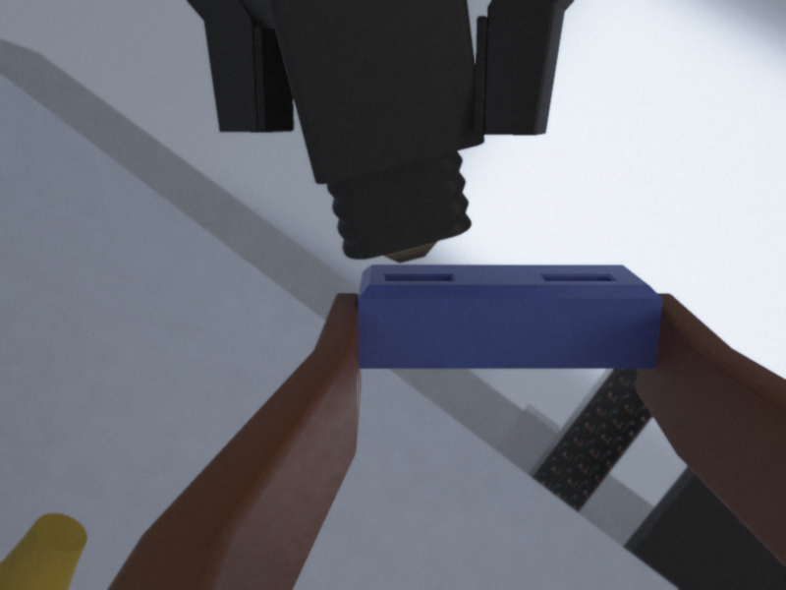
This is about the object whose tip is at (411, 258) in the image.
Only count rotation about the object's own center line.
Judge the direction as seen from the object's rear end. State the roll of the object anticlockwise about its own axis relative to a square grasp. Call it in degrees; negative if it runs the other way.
31
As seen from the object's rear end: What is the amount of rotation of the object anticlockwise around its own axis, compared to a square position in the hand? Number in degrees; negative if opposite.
31
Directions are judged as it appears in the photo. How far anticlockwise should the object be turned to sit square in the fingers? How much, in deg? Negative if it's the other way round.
-31
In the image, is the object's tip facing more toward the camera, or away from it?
away
